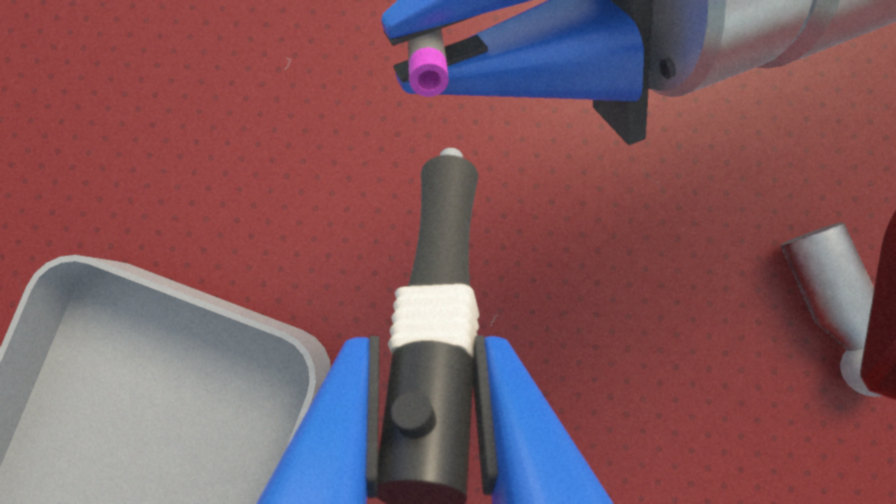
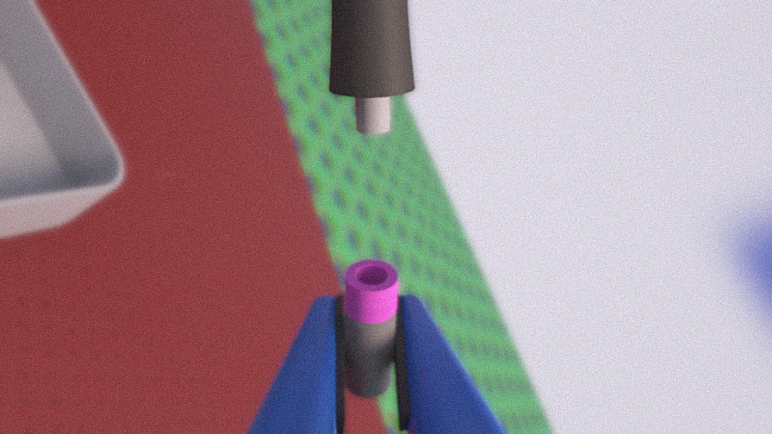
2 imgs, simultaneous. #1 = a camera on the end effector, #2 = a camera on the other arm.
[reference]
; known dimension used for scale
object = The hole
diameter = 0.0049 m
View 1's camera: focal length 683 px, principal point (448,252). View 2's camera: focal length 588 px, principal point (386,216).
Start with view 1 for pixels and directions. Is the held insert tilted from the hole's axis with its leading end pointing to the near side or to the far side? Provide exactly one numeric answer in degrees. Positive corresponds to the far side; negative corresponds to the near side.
-4
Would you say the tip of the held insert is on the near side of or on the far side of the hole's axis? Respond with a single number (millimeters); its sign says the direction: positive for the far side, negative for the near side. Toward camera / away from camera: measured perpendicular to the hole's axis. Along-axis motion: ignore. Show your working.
View 1: leading end at (451,156), hole at (429,80)
View 2: leading end at (373,130), hole at (371,274)
Let g be the gap along the axis, d the offset away from view 1's camera, and s the offset to the right in view 1
s ≈ 2.8 mm
In view 1 it looks 14.2 mm out along the axis: 0.55 g + 0.83 d - 0.01 s = 14.2
In view 2 it looks 18.1 mm out along the axis: 0.79 g + 0.01 d - 0.61 s = 18.1
Solving: g = 25.1 mm, d = 0.5 mm
=> +0.5
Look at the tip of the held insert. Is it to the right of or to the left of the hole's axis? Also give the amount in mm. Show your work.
Leading end at (451,156), hole at (429,80)
Gap along the axis ≈ 24.9 mm
Pushed straight in, it lands at (442,81)
Its miss has a component of 13.1 px right
Scale that way ≈ 4.69 px/mm
Offset = 13.1 / 4.69 = 2.8 mm
=> 2.8 mm right
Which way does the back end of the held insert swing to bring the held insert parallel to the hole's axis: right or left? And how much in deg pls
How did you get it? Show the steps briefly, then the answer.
Leading end at (451,156)
50 mm back along its center line: (429,398)
If it were straight, that would be at (478,385)
The difference has a component of 51.3 px left
At about 7.04 px/mm, that's 51.3 / 7.04 = 7.3 mm
Its back end leans asin(7.3 / 50) = 8° that way, so its leading end points right
=> 8° right
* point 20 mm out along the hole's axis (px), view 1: (434,139)
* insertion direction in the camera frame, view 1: [-0.07, -0.74, 0.67]
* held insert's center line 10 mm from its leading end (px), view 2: (370,48)
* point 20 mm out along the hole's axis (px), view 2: (376,155)
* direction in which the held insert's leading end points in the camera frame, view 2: [0.02, 0.92, 0.40]
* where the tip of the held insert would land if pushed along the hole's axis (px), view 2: (367,285)
